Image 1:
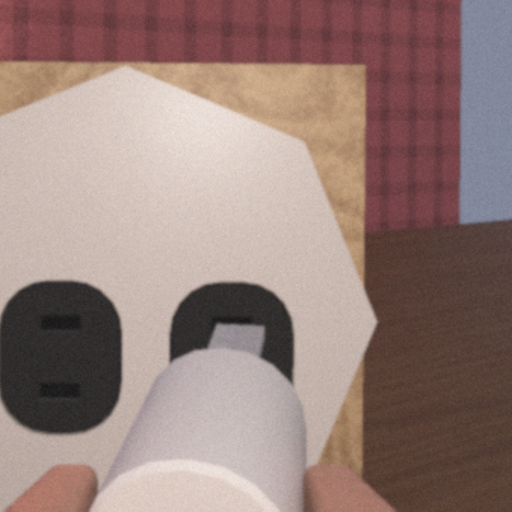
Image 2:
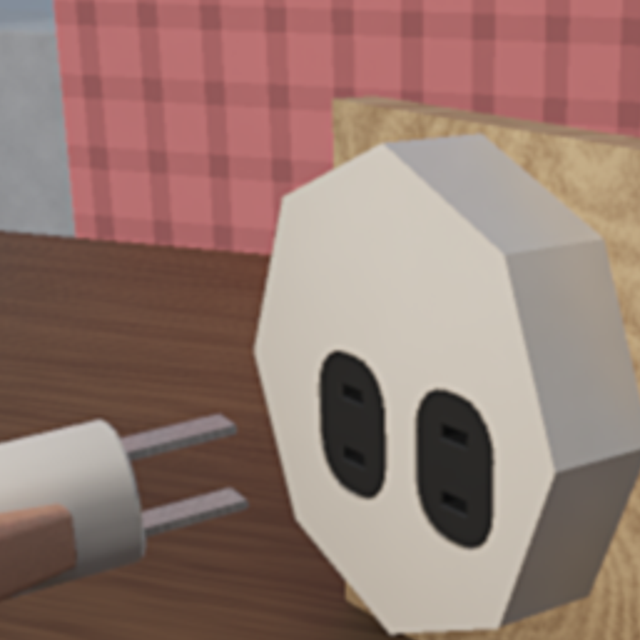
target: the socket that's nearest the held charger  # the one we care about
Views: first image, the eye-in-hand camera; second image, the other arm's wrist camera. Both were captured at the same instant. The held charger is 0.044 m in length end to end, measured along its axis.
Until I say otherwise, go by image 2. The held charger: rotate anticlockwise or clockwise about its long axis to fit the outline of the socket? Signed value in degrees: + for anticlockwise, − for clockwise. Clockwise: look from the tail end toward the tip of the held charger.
-1

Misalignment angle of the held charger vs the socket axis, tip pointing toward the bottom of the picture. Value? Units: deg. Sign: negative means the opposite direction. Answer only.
-1

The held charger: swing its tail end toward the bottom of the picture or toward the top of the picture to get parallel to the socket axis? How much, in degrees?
Up, 1°

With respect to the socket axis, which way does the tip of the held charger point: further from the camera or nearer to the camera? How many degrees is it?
Nearer, 10°

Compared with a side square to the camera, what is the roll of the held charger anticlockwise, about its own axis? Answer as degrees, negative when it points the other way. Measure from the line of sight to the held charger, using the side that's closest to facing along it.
-22

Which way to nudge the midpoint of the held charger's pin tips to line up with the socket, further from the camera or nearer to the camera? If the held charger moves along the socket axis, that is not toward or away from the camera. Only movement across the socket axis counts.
Further

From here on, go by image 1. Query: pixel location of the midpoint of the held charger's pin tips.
[241, 375]

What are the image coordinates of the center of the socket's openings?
[231, 359]

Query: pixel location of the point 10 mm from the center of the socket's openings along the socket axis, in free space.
[233, 376]

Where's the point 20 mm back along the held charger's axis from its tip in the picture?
[222, 449]

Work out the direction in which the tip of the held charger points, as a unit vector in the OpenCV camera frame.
[0.14, -0.08, 0.99]

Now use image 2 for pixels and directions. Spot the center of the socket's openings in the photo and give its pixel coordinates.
[453, 470]

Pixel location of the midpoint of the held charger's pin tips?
[235, 460]

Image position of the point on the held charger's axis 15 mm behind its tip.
[145, 484]

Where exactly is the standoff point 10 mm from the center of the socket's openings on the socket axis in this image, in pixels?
[408, 481]

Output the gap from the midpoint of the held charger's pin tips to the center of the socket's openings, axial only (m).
0.0438 m

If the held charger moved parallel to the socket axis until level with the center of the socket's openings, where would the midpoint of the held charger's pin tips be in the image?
[452, 410]

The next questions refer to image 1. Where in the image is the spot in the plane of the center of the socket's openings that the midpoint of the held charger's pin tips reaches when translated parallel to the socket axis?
[230, 300]
